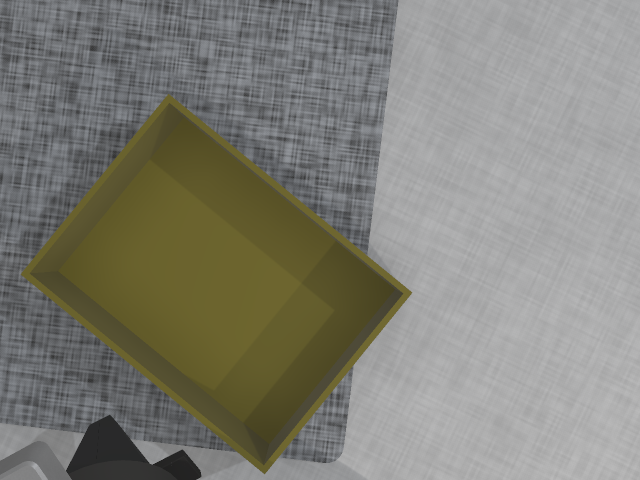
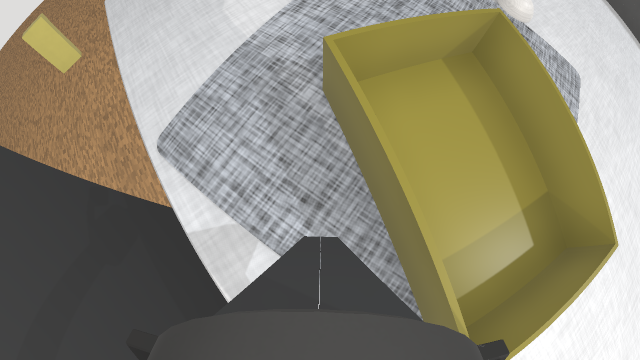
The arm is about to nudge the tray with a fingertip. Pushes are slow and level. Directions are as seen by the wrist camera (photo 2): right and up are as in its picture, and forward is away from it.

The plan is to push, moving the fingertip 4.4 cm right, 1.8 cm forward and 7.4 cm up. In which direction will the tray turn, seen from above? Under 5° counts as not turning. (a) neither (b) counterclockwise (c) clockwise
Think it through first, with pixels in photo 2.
The push goes from (320, 244) to (403, 92).
In photo 2, it goes mostly up.
The center of mass is at (483, 169). Projected to the push's height, it's at (509, 155).
The push's line passes left of the center of mass.
Pushing up, left of the center of mass, turns it clockwise.
Answer: c

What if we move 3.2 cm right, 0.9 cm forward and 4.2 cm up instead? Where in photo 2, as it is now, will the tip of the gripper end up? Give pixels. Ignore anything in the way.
(389, 149)

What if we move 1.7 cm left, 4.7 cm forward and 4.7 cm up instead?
(291, 148)

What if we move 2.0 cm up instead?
(320, 197)
